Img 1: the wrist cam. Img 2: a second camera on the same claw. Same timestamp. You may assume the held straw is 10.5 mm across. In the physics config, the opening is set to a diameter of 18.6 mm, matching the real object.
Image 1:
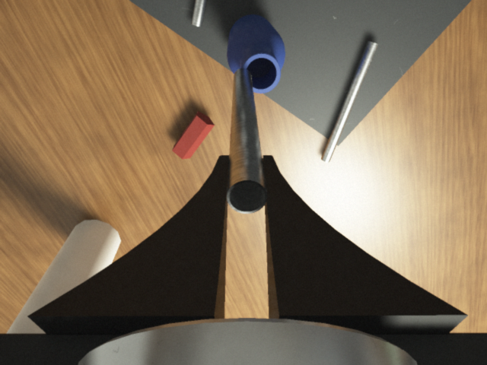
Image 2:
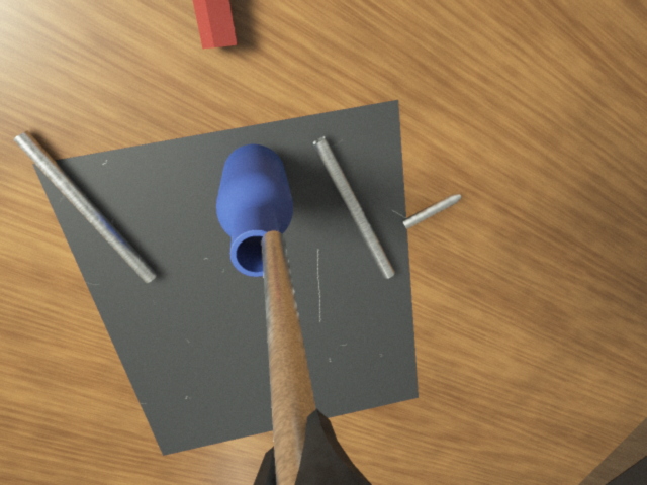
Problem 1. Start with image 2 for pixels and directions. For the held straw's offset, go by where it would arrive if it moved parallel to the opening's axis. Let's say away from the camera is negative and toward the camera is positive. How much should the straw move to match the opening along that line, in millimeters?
-8 mm

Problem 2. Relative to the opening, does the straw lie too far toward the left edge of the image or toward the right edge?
It lies too far toward the right edge.

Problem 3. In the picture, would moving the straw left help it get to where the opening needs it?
Yes
